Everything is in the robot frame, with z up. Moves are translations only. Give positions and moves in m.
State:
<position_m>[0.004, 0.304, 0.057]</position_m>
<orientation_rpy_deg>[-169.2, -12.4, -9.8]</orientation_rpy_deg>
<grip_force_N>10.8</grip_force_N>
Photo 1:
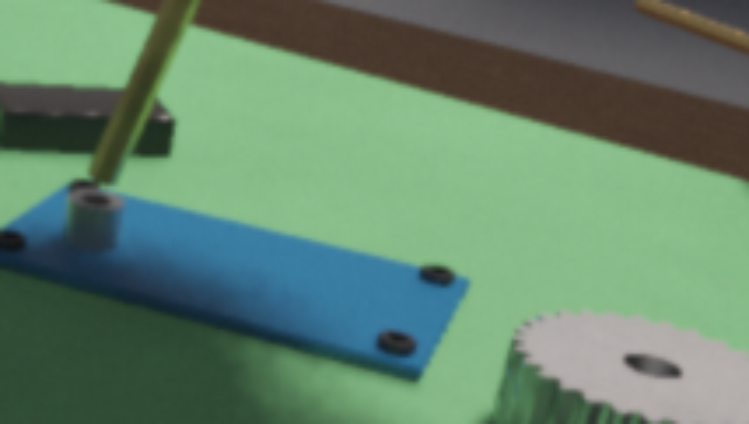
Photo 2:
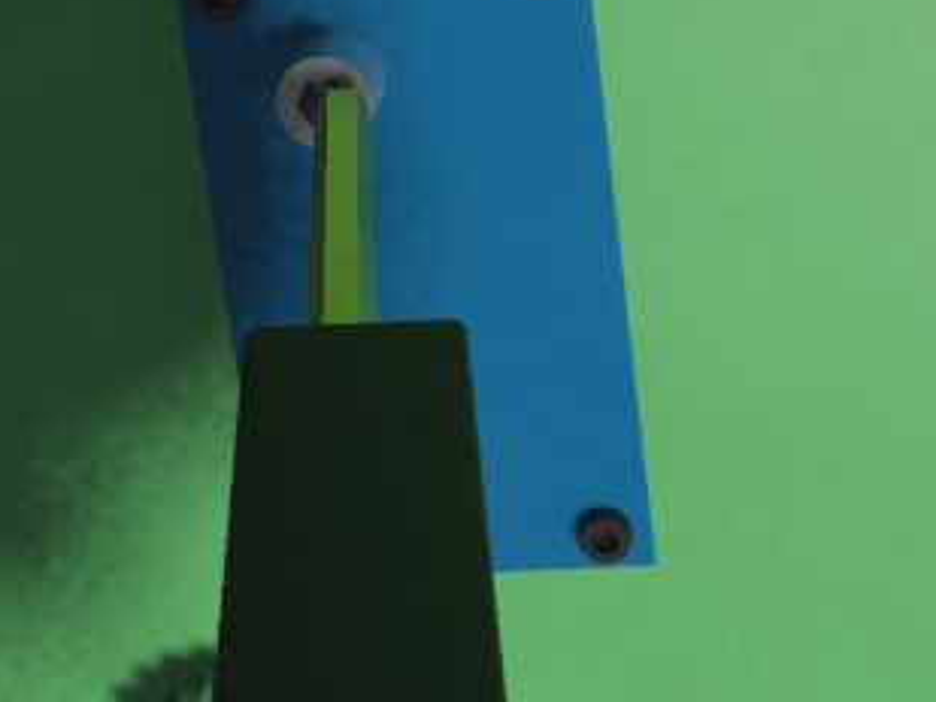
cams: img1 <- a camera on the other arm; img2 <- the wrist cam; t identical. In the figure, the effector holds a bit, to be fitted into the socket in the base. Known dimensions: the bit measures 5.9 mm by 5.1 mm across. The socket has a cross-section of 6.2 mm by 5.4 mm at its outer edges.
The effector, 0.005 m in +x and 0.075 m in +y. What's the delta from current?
[0.005, 0.075, 0.000]

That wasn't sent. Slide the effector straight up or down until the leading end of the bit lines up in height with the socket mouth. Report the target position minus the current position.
[0.000, 0.000, -0.003]

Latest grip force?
10.8 N
